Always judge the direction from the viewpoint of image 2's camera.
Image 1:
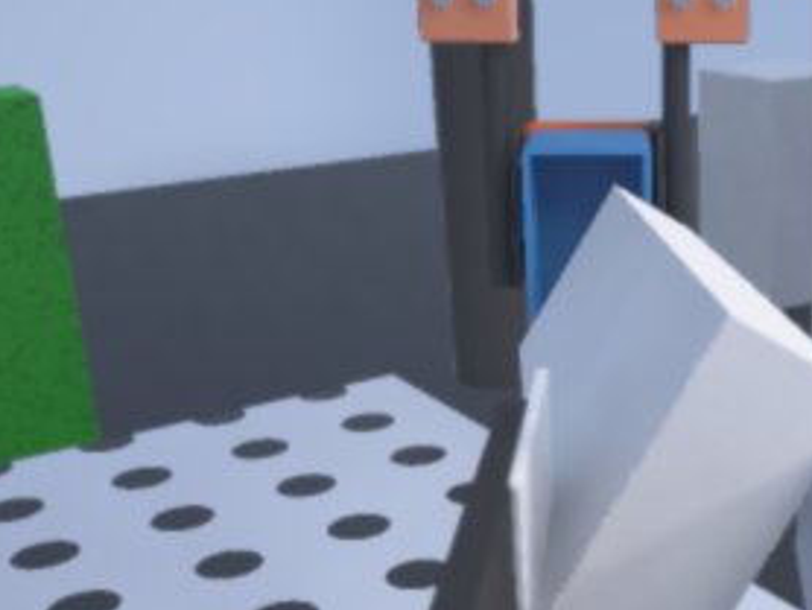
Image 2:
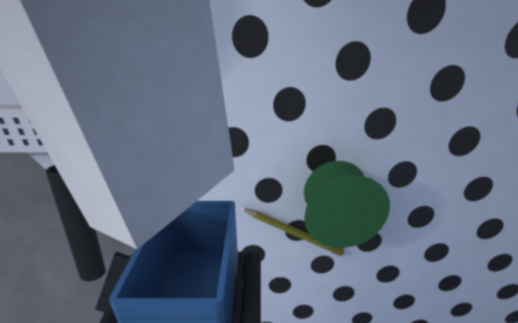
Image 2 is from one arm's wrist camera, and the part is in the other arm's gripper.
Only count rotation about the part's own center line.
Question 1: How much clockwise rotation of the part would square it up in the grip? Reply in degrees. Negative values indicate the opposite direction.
-31

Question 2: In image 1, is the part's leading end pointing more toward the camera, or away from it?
away
